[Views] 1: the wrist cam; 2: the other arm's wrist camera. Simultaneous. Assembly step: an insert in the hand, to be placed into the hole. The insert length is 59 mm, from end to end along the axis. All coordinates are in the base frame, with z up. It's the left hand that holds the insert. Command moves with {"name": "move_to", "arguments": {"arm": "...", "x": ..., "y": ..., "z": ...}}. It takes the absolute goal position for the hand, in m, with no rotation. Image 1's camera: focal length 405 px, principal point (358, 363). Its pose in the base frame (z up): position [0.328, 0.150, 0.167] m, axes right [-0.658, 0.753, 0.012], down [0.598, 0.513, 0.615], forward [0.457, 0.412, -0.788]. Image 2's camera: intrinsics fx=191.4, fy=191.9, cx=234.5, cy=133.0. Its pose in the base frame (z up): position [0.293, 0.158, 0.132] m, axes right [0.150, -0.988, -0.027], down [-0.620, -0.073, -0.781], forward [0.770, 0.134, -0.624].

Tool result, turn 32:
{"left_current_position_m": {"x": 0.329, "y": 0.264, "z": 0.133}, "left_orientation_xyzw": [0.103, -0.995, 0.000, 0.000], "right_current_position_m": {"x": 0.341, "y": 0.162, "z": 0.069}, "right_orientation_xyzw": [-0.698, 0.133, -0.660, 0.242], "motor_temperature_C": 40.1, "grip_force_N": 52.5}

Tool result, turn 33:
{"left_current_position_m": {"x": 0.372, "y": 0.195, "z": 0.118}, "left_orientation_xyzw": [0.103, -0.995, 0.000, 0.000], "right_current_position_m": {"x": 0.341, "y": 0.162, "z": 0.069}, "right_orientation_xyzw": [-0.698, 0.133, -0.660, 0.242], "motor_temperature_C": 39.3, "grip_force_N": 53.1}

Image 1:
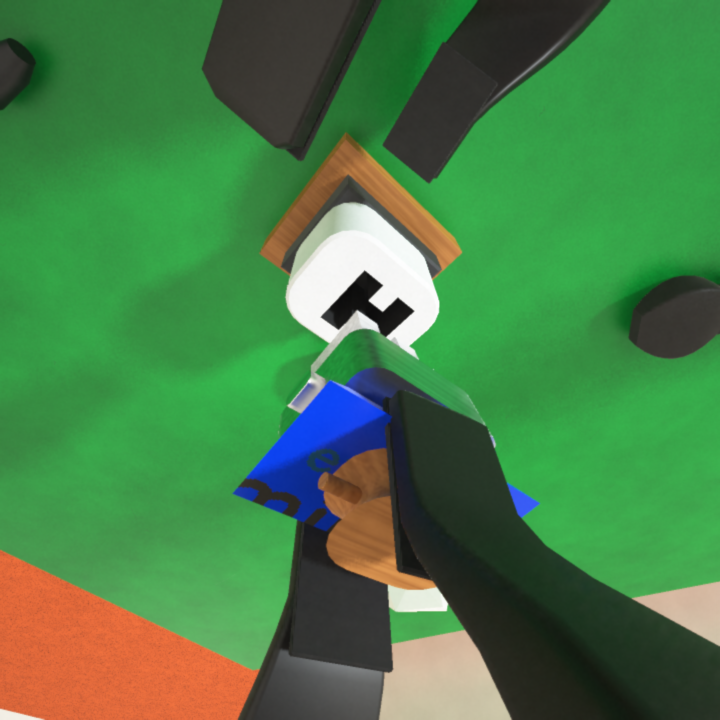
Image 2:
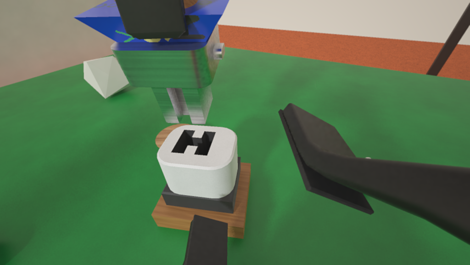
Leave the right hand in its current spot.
{"name": "move_to", "arguments": {"arm": "right", "x": 0.341, "y": 0.162, "z": 0.069}}
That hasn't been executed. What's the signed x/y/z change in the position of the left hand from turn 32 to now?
{"x": 0.043, "y": -0.069, "z": -0.015}
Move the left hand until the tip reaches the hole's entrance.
{"name": "move_to", "arguments": {"arm": "left", "x": 0.370, "y": 0.196, "z": 0.098}}
